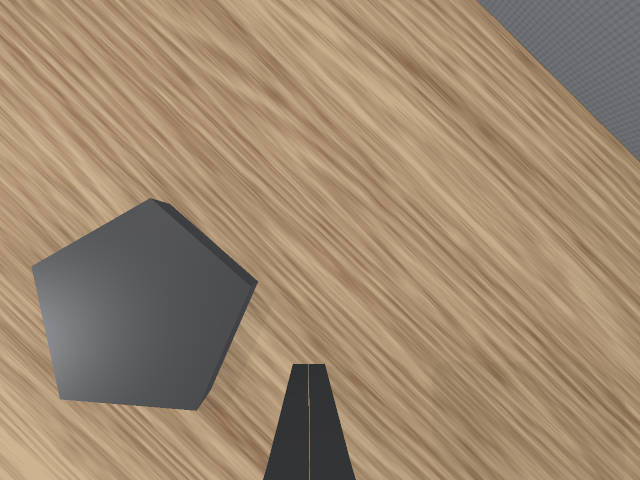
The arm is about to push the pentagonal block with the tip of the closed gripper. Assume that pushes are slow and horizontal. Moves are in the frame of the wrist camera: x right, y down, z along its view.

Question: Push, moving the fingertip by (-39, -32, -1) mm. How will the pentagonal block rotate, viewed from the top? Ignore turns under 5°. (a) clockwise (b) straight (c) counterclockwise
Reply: c

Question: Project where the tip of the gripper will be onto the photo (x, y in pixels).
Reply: (209, 290)

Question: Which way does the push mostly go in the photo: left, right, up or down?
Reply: left

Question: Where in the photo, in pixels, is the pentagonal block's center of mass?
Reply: (149, 307)

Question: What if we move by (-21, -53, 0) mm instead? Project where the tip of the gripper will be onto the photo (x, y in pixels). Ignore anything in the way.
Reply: (255, 236)
